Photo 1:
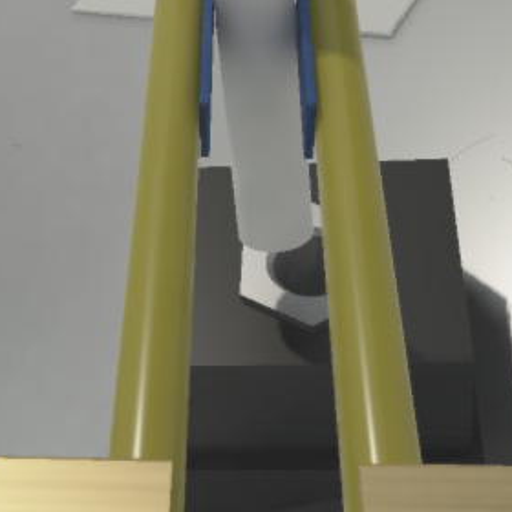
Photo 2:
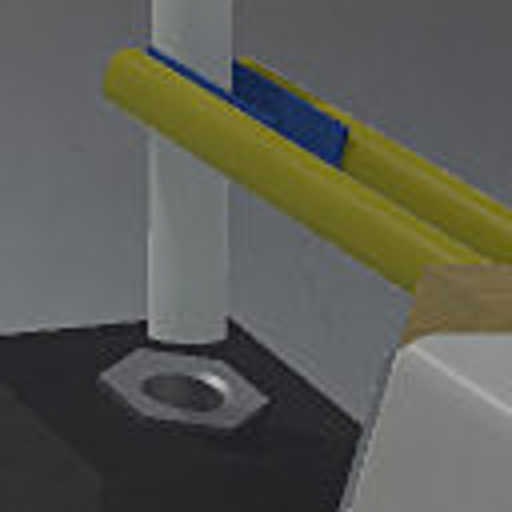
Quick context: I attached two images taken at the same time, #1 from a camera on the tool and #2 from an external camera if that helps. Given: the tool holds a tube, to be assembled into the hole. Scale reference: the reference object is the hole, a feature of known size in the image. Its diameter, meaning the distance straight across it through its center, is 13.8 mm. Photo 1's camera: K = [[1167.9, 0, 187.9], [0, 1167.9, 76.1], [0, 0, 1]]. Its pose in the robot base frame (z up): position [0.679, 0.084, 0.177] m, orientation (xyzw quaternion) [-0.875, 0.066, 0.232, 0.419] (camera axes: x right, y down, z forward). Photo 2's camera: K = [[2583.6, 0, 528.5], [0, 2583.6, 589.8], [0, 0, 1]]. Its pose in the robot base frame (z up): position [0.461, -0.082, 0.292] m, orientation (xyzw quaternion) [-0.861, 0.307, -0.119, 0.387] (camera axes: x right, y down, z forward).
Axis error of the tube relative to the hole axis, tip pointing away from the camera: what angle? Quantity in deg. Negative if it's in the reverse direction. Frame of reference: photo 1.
-16

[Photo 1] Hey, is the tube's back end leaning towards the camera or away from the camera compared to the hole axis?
away

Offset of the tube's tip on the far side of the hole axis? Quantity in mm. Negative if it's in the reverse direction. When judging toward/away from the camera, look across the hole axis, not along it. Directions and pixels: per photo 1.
-3.9

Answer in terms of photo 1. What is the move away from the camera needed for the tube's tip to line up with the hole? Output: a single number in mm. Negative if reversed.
3.9
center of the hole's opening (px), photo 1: (311, 261)
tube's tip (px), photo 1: (275, 231)
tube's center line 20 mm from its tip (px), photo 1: (265, 122)
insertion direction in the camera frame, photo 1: [0.13, 0.77, 0.63]
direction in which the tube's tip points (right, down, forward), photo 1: [0.11, 0.91, 0.40]
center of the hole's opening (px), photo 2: (184, 387)
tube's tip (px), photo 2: (186, 335)
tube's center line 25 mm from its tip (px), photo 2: (189, 177)
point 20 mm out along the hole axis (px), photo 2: (207, 276)
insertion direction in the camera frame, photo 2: [-0.24, 0.85, 0.48]
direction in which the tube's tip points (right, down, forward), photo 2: [-0.06, 0.95, 0.31]
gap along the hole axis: 12.3 mm
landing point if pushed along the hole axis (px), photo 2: (173, 403)
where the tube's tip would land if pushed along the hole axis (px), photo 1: (281, 281)
